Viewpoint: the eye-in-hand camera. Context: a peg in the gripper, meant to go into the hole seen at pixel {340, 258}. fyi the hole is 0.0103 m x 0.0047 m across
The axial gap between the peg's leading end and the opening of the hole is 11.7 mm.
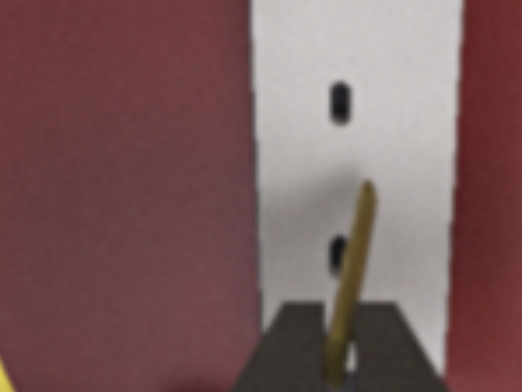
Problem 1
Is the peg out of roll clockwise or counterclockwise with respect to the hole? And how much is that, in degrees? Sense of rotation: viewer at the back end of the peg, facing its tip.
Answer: 0.0 degrees
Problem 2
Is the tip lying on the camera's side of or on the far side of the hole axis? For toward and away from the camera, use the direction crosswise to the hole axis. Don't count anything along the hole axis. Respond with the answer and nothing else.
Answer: Camera's side
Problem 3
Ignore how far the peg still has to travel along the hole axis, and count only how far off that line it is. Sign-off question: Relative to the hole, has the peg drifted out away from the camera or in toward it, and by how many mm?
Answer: In toward the camera, 17.3 mm
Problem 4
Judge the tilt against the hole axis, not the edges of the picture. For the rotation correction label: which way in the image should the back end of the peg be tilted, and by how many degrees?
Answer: Right, 6.5°
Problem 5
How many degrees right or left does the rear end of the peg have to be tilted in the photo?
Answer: 6.5° right.
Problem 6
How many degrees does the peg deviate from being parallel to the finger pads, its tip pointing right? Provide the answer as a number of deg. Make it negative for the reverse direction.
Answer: 6.0
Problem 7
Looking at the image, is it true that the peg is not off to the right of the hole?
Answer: No
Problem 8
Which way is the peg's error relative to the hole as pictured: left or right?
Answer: Right
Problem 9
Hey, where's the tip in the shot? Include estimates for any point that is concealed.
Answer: (367, 201)
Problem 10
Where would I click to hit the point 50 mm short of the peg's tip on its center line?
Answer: (339, 339)
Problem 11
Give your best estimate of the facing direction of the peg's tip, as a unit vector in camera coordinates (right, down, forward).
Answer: [0.10, -0.42, 0.90]
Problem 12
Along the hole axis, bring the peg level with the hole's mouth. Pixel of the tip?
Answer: (365, 177)
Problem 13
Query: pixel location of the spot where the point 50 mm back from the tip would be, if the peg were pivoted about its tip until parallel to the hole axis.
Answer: (379, 339)
